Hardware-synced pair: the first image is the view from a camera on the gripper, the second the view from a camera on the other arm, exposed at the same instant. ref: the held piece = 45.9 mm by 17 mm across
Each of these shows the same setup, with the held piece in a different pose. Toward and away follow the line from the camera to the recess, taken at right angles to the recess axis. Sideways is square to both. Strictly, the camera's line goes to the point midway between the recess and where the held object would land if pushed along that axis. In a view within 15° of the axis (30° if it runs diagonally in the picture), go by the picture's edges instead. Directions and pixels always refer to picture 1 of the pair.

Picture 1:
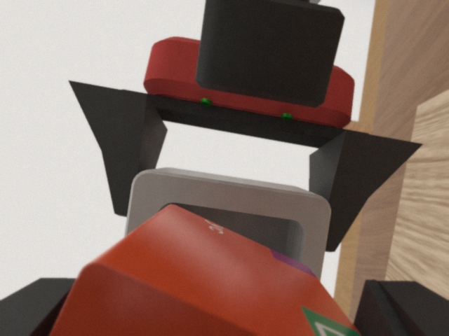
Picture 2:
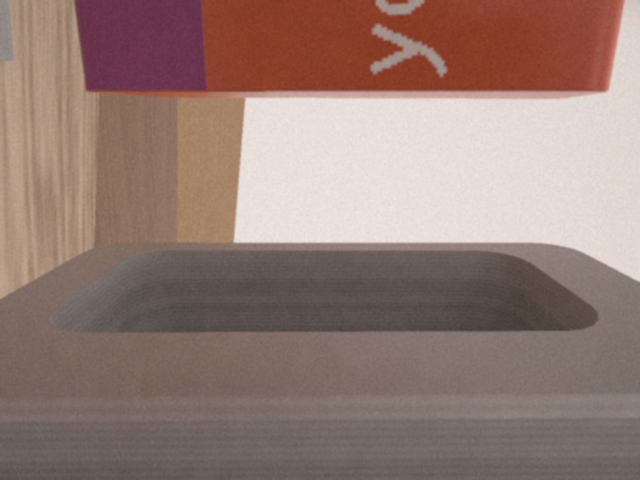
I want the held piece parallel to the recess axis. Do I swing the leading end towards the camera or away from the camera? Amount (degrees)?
1° towards

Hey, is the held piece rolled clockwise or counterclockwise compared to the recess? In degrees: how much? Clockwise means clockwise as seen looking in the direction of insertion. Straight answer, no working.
16° clockwise

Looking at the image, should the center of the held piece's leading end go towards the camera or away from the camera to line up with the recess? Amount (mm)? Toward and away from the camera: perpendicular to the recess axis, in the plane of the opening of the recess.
0.7 mm away

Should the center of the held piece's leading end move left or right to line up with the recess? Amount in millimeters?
0.1 mm right
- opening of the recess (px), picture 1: [228, 244]
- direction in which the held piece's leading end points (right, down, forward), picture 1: [-0.01, -0.01, 1.00]

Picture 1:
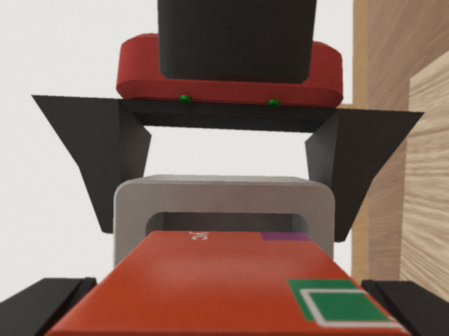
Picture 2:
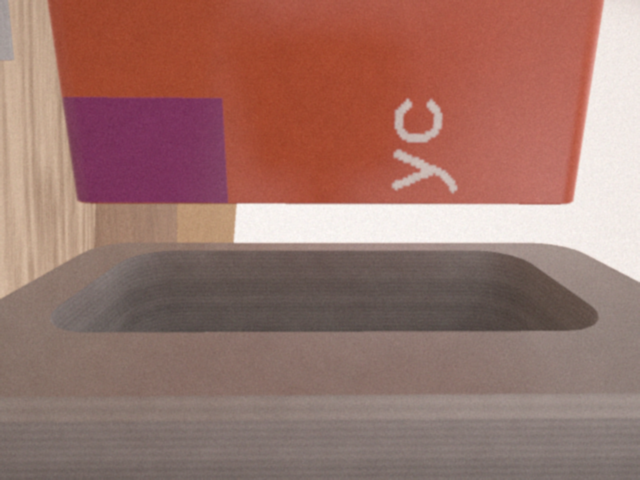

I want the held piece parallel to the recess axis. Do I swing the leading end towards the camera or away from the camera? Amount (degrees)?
0°

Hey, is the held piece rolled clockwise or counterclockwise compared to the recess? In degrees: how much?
0°

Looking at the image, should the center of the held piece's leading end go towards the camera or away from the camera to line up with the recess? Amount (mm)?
0.0 mm

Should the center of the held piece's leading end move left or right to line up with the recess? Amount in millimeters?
0.0 mm
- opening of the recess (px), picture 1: [228, 249]
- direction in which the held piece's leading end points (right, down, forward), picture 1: [-0.02, -0.02, 1.00]

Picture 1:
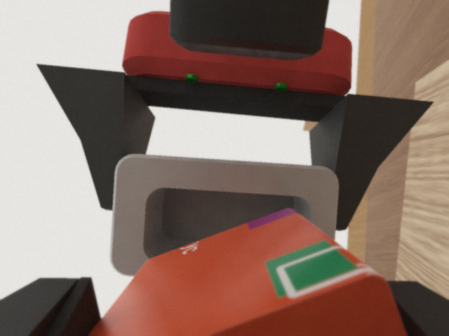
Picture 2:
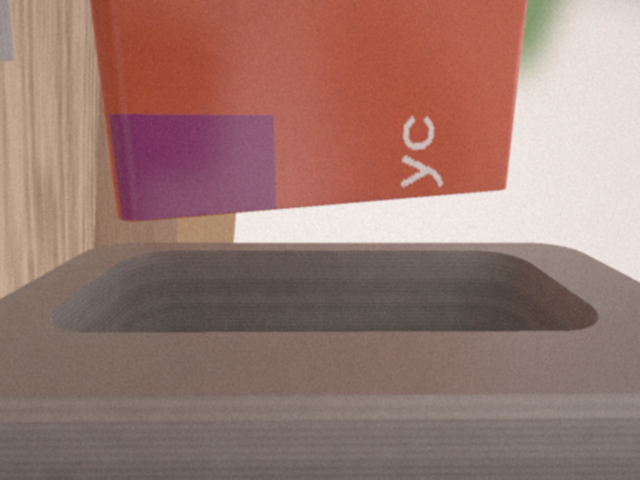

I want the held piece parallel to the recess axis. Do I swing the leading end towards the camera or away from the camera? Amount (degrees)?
0°

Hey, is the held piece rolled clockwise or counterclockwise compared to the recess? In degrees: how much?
24° counterclockwise

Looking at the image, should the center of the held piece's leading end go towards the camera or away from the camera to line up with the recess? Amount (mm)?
6.8 mm towards

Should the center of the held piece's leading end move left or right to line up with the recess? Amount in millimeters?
0.1 mm right
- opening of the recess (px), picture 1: [228, 229]
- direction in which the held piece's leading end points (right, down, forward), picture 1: [-0.02, -0.02, 1.00]

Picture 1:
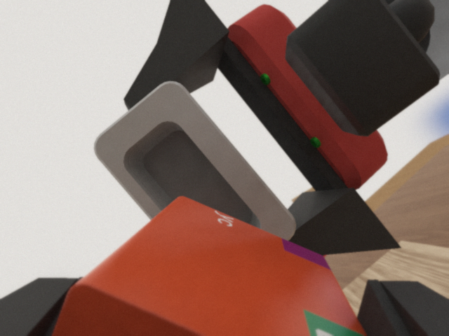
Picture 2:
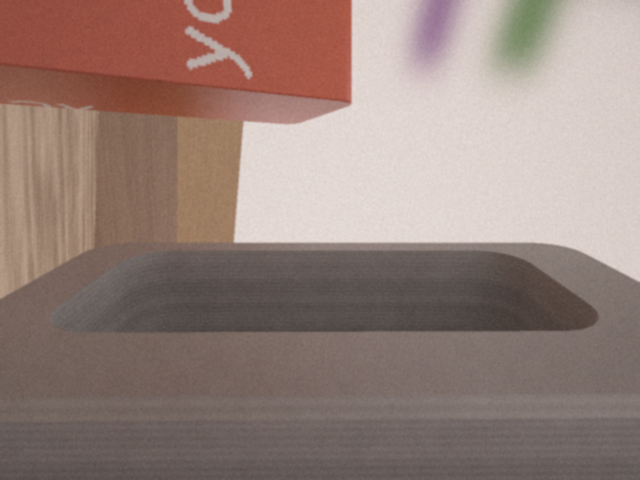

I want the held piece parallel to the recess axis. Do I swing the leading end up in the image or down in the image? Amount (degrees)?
6° down

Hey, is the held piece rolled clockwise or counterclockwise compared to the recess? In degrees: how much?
27° counterclockwise

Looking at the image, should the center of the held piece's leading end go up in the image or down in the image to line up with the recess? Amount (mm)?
14.5 mm up

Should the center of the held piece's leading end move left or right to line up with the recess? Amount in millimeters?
15.2 mm left
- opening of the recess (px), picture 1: [193, 194]
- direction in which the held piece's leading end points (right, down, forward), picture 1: [0.07, -0.10, 0.99]

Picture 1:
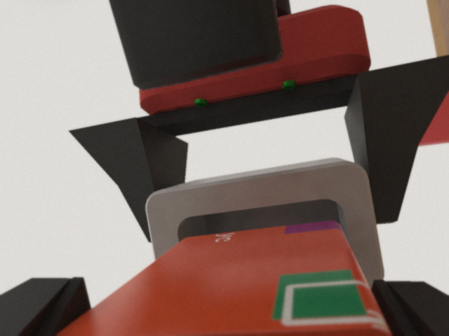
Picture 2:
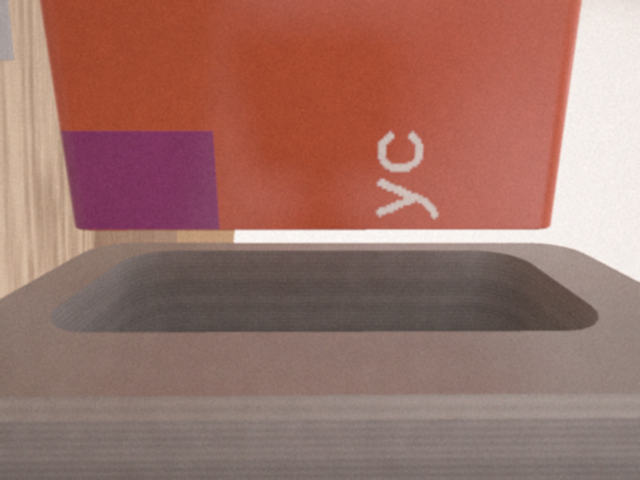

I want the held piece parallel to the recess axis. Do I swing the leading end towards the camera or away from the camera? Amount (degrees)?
0°

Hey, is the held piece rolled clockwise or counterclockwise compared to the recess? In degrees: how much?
0°

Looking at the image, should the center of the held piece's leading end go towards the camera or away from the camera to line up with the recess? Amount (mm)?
0.3 mm towards

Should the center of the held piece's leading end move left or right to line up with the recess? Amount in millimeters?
1.6 mm left
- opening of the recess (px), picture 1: [259, 246]
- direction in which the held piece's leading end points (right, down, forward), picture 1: [0.23, -0.05, 0.97]

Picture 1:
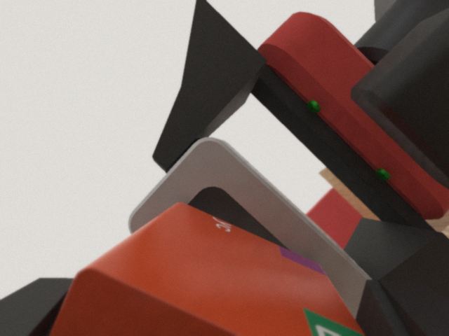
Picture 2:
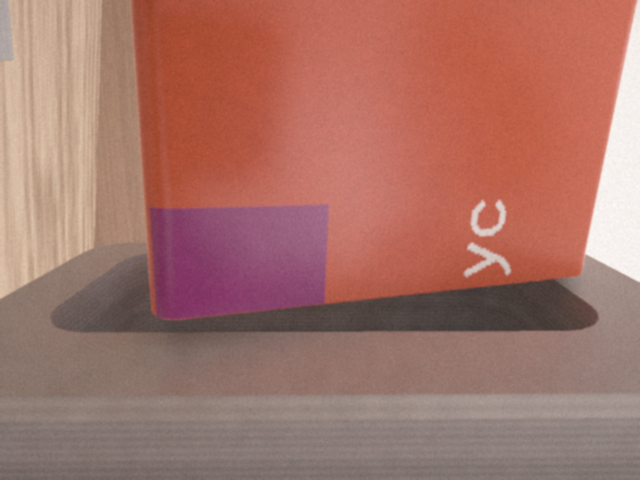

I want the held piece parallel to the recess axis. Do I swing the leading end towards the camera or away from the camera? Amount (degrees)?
2° towards

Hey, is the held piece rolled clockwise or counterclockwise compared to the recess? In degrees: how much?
19° counterclockwise

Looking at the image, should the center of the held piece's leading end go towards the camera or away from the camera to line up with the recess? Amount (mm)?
3.9 mm away

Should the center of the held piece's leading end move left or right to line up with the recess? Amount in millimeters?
3.5 mm right
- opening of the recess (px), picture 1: [250, 269]
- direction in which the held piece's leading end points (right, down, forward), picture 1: [0.05, -0.03, 1.00]
